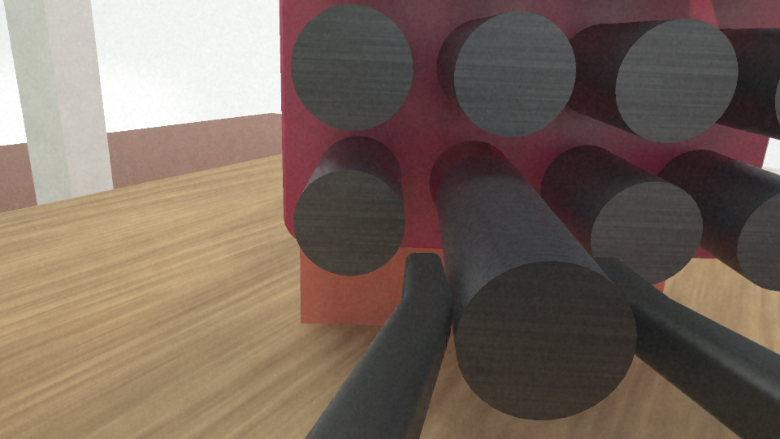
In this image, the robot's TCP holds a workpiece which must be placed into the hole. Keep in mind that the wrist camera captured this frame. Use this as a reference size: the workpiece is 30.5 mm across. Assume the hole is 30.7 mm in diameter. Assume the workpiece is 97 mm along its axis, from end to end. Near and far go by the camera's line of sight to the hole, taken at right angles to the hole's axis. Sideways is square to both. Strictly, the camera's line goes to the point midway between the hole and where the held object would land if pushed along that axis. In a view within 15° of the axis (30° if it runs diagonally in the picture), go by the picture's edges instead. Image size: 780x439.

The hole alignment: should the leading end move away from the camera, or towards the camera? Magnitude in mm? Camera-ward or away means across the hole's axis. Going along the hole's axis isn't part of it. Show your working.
Leading end at (481, 198), hole at (471, 182)
Gap along the axis ≈ 15.1 mm
Pushed straight in, it lands at (474, 187)
Its miss has a component of 5.7 px away from the camera
Scale that way ≈ 2.63 px/mm
Offset = 5.7 / 2.63 = 2.2 mm
=> Towards, 2.2 mm

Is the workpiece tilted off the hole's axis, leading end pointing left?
No

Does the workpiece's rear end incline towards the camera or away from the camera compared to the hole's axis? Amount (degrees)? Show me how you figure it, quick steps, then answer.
If it were straight, the workpiece would be seen about 19° from end-on
It's seen about 16° from end-on
Its rear end leans 19 - 16 = 3° towards the camera, so its leading end points away from the camera
=> Towards, 3°

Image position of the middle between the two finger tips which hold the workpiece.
(512, 277)

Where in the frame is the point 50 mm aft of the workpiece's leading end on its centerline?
(503, 249)

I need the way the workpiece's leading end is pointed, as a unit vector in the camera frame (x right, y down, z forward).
[0.05, -0.29, 0.96]

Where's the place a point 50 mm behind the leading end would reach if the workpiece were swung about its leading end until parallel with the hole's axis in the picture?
(513, 253)

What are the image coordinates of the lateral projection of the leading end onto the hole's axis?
(477, 193)

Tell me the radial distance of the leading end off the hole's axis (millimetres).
2.2 mm
